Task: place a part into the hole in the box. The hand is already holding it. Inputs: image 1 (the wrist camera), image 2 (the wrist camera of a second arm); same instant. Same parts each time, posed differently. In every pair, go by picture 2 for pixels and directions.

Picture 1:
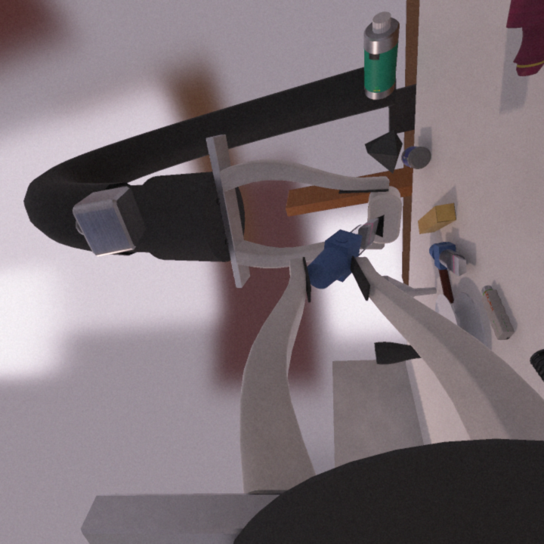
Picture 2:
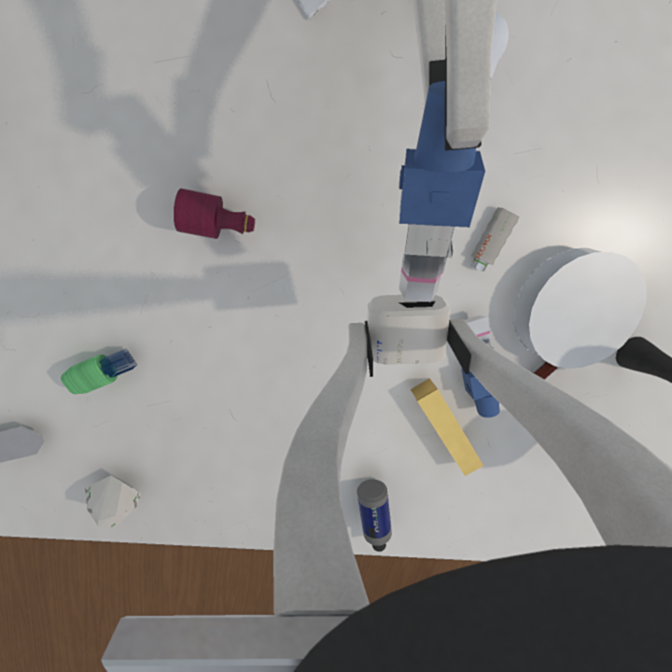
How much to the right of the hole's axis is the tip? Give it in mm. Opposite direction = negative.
-0.3
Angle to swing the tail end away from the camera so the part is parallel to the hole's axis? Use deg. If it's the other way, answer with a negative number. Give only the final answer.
+20
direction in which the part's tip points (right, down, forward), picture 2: [0.03, 0.66, 0.75]

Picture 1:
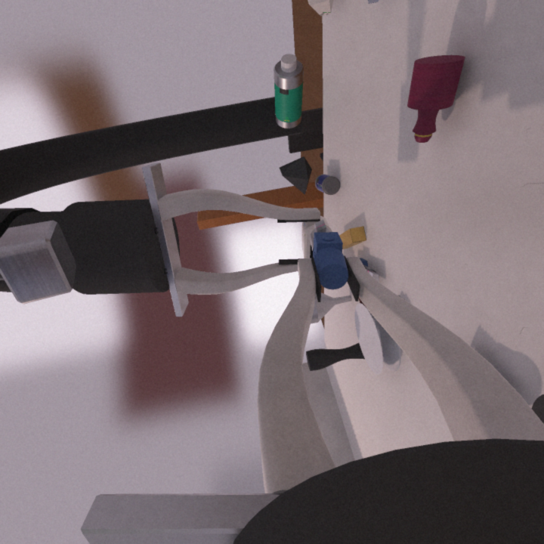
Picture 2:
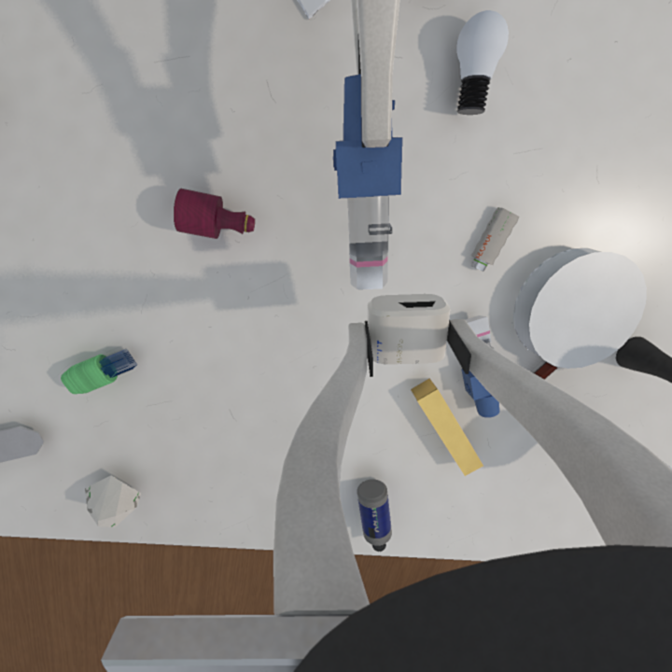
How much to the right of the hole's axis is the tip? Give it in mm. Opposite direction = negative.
-20.2
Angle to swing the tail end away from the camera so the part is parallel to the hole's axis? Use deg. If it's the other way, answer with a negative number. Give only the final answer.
+1
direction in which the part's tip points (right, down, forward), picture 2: [0.06, 0.87, 0.49]

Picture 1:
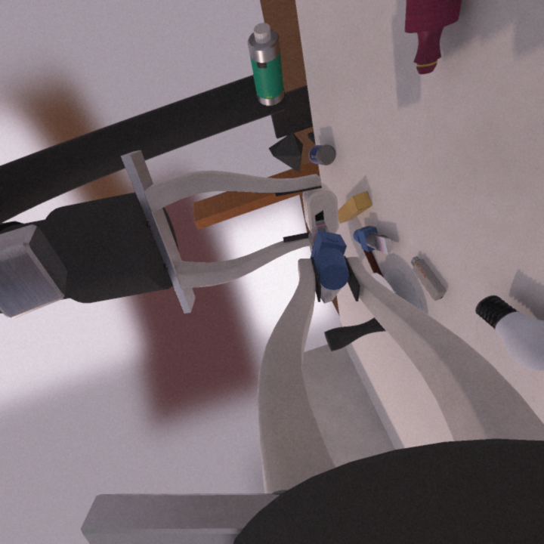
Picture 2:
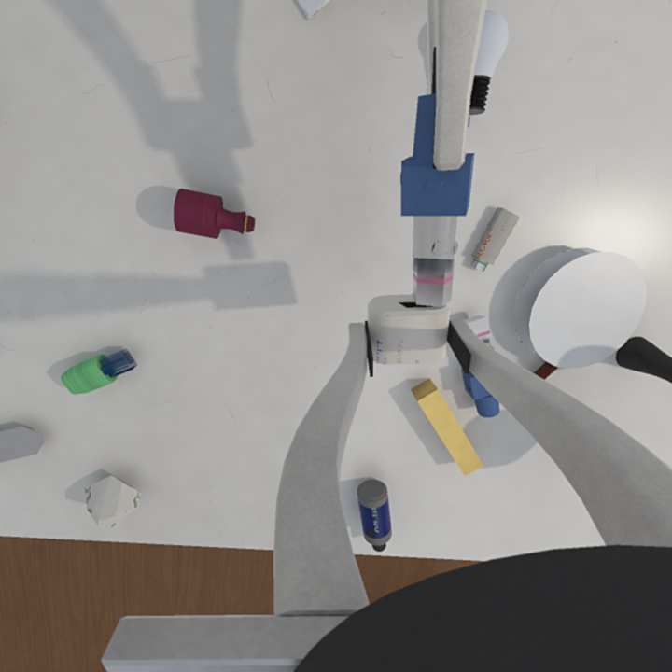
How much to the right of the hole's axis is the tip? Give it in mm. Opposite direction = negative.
+4.8
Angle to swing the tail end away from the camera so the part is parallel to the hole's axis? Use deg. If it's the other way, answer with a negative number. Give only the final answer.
+3
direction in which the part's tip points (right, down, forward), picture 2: [0.08, 0.86, 0.51]

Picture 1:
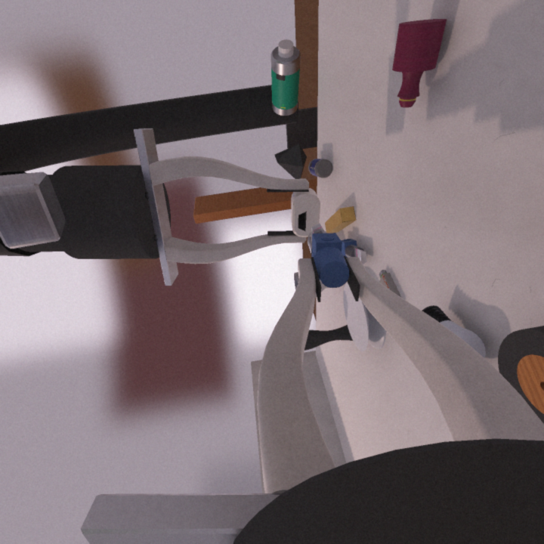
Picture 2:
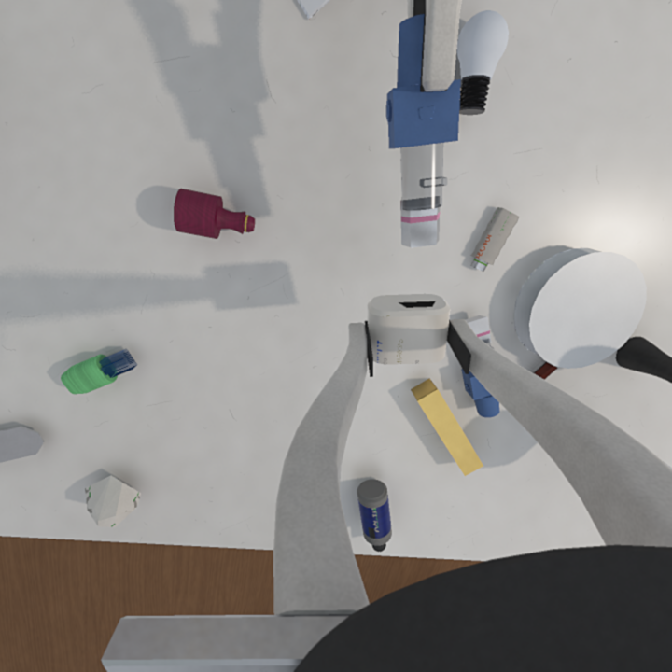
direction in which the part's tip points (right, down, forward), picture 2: [0.11, 0.88, 0.46]

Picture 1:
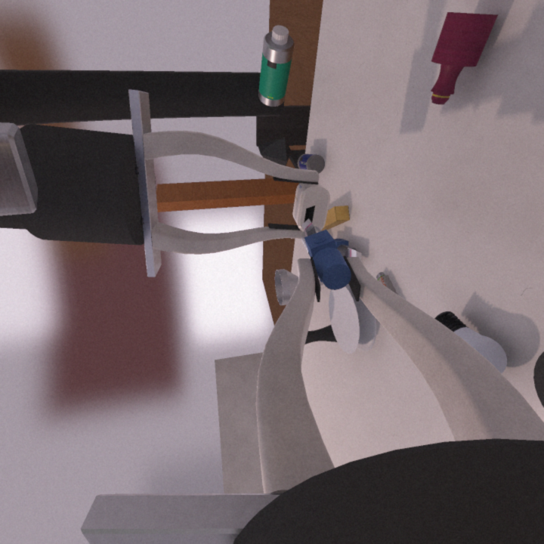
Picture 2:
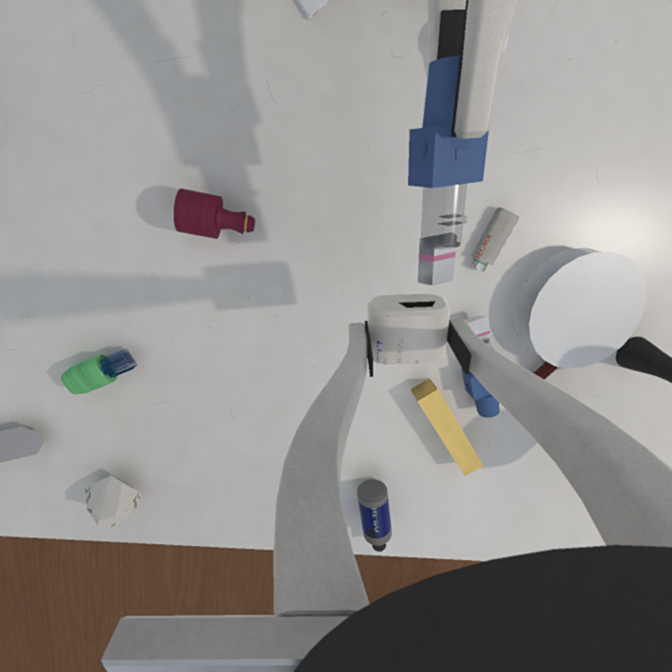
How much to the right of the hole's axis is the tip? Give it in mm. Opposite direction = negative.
+7.1
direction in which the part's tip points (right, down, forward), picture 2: [0.06, 0.88, 0.47]

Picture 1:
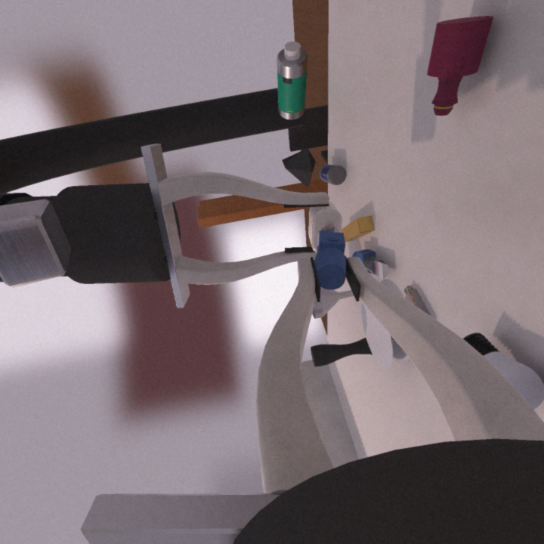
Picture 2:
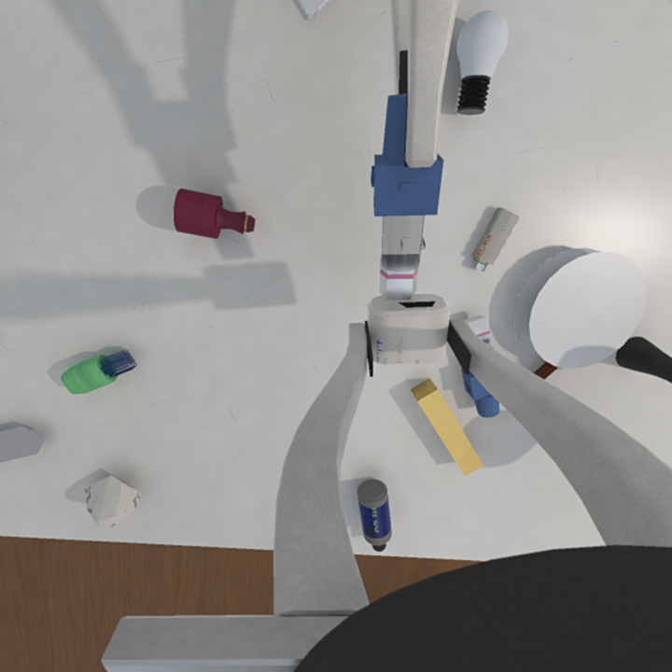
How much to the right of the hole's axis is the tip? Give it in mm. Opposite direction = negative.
-8.4
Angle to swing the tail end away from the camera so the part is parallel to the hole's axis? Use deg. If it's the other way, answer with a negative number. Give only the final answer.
+8
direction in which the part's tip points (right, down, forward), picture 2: [0.04, 0.81, 0.59]
